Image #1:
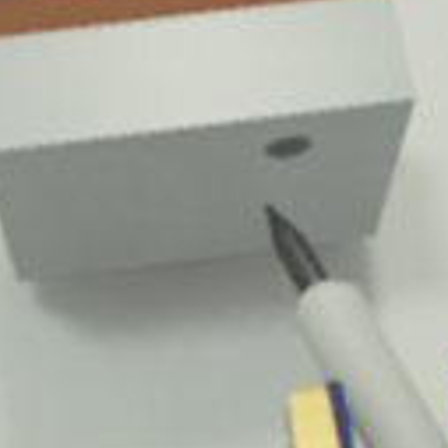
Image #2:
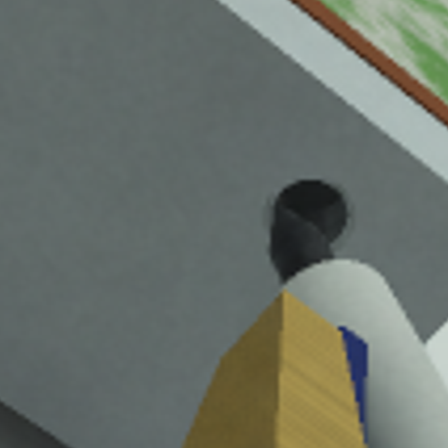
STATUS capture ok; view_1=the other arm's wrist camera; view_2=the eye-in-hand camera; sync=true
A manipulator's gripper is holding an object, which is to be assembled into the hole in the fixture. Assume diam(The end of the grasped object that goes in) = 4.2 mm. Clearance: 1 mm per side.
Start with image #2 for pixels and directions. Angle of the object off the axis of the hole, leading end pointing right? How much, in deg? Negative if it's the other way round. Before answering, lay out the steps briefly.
Leading end at [276, 207]
30 mm back along its center line: [395, 443]
If it were straight, that would be at [245, 403]
The difference has a component of 156.1 px right
At about 17.27 px/mm, that's 156.1 / 17.27 = 9.0 mm
Its rear end leans asin(9.0 / 30) = 17° that way, so its leading end points left
=> -17
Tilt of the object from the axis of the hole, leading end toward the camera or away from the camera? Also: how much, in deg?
Toward, 5 degrees
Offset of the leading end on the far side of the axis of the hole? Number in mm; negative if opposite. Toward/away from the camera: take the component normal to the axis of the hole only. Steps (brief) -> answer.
Image #2: leading end at [276, 207], hole at [309, 217]
Image #1: leading end at [267, 205], hole at [289, 150]
Let g be the gap along the axis, d the offset away from image #2's camera, and s the offset to the right in image #2
s ≈ -2.7 mm
In image #2 it looks -0.5 mm out along the axis: 0.38 g + 0.92 d + 0.03 s = -0.5
In image #1 it looks 6.1 mm out along the axis: 0.89 g + 0.41 d - 0.18 s = 6.1
Solving: g = 8.0 mm, d = -3.8 mm
=> -3.8
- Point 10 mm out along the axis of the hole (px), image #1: [302, 221]
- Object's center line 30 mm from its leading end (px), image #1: [383, 405]
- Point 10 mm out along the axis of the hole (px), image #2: [304, 267]
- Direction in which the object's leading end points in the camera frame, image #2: [-0.29, -0.48, 0.83]
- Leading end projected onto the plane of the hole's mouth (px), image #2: [282, 170]
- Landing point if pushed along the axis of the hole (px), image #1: [256, 148]
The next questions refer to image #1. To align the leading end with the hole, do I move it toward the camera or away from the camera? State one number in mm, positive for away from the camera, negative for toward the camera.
2.4
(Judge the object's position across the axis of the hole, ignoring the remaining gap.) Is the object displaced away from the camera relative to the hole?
No
